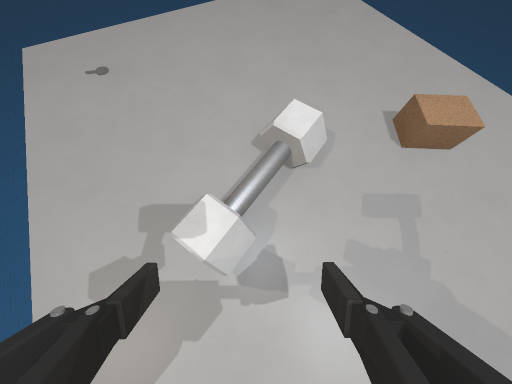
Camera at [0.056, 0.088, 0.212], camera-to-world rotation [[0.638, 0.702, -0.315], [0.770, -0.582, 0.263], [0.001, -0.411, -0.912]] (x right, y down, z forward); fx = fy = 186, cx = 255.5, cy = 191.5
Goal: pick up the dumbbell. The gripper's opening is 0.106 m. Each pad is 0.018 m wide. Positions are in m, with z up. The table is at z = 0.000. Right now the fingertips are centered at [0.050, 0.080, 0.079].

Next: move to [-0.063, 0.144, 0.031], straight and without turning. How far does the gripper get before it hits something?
About 0.119 m

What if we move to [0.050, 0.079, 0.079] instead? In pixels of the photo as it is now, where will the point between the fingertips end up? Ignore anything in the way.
[239, 277]

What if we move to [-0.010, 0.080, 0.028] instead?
[207, 225]

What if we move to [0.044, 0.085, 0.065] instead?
[243, 264]

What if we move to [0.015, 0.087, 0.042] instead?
[226, 238]

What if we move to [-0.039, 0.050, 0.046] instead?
[159, 217]

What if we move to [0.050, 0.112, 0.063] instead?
[275, 247]

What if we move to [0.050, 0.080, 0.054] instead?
[242, 276]
